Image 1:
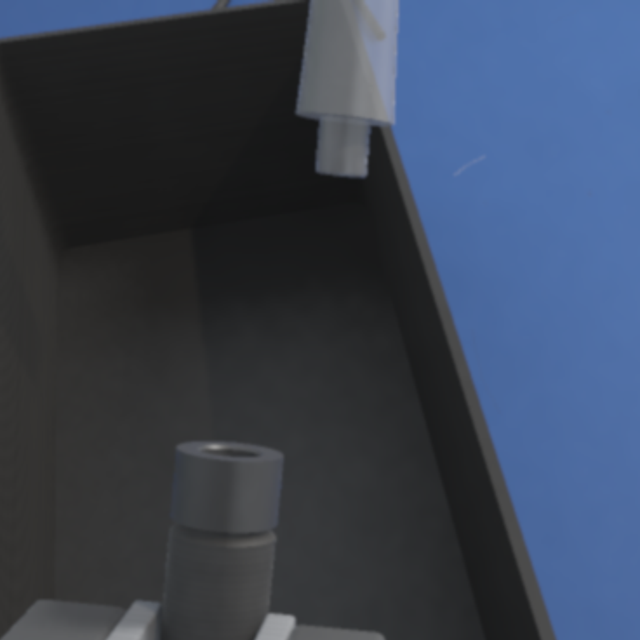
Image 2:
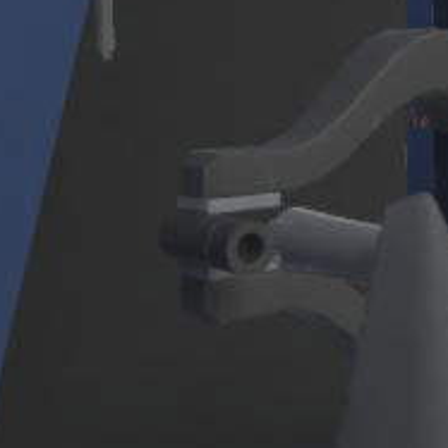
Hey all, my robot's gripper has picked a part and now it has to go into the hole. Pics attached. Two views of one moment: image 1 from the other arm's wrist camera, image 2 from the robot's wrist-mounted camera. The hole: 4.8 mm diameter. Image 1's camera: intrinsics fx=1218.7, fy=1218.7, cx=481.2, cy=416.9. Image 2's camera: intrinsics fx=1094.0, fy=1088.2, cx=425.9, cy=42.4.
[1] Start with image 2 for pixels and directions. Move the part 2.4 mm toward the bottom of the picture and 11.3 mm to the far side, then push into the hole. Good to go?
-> Yes. It's already straight, so go ahead.
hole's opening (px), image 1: (230, 451)
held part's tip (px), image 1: (340, 174)
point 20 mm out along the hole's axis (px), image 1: (253, 202)
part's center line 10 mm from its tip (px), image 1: (350, 56)
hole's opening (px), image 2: (251, 248)
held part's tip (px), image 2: (274, 236)
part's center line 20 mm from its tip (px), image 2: (368, 254)
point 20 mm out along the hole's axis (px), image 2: (324, 263)
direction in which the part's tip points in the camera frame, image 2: [-0.66, 0.02, 0.75]
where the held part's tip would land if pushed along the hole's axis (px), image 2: (190, 220)
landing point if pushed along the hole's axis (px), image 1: (313, 440)
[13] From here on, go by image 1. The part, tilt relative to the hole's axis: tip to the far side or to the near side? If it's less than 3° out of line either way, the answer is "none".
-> none
